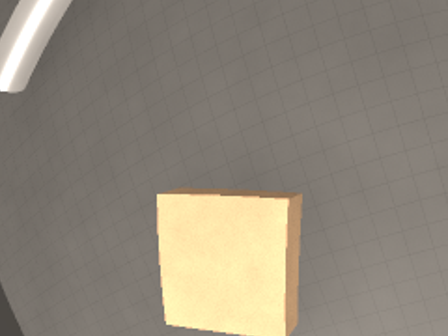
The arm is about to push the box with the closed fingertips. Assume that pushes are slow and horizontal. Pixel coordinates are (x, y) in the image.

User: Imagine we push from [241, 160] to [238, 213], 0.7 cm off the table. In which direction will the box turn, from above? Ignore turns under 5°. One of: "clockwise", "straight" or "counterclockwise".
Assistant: straight
